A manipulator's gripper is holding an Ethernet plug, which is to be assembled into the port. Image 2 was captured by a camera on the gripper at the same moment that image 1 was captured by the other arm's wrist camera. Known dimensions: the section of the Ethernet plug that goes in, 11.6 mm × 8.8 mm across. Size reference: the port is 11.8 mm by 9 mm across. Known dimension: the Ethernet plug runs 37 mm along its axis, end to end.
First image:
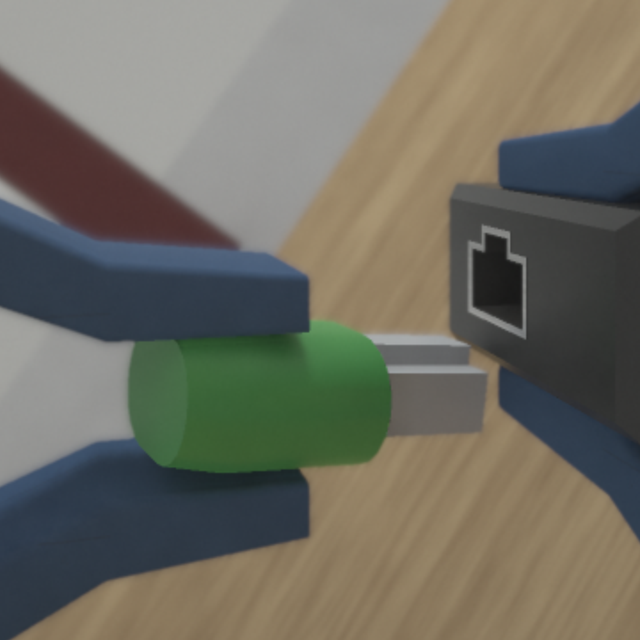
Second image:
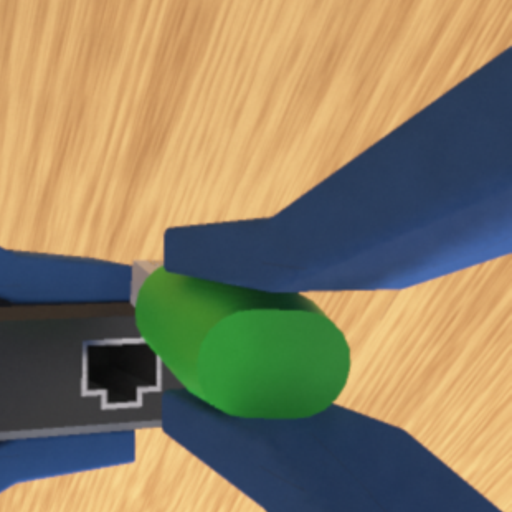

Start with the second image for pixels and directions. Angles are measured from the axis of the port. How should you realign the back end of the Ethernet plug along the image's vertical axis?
Tilt it up

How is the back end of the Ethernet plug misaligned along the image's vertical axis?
Tilted down

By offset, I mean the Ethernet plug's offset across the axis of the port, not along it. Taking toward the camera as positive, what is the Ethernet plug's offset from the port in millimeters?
-2.6 mm

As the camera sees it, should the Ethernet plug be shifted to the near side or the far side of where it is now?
the near side

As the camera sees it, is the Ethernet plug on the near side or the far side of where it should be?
the far side

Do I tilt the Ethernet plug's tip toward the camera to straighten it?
Yes.

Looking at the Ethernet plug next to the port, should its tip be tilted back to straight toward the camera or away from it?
Its tip should be tilted back toward the camera.

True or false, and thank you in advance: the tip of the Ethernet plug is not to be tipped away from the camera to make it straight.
True

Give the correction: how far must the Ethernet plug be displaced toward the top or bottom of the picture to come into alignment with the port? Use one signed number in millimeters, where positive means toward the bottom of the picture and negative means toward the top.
+14.4 mm
